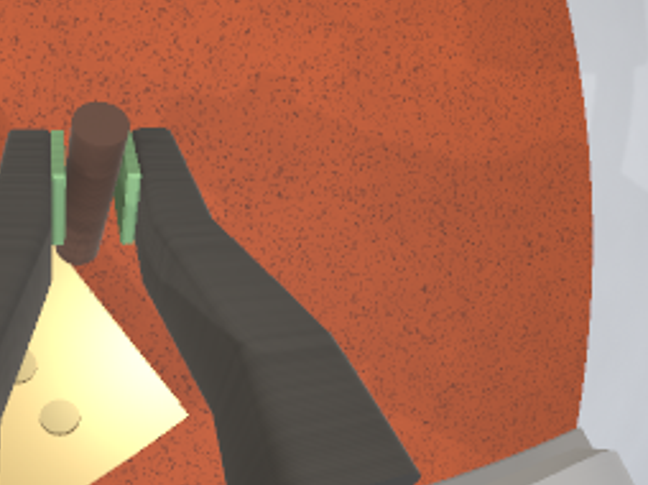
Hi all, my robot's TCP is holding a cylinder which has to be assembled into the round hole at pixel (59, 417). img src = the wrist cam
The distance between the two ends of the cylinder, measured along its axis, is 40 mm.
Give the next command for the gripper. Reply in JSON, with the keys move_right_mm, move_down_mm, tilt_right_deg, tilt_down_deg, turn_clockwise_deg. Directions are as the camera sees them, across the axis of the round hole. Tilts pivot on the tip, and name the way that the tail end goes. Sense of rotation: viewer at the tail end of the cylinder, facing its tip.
{"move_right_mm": -3.3, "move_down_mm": 43.3, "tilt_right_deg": -3, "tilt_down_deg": 34, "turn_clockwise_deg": 0}

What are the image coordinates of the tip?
[77, 245]

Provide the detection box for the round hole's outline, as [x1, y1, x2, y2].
[39, 399, 80, 435]

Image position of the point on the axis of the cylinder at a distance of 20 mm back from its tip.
[87, 193]

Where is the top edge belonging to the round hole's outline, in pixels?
[59, 399]

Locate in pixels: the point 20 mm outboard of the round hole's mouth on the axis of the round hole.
[62, 451]

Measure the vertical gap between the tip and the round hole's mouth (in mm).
11

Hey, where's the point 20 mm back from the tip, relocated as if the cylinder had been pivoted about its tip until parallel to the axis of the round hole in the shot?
[83, 254]

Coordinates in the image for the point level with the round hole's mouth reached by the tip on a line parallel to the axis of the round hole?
[74, 242]

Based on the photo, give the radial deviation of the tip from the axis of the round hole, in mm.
43
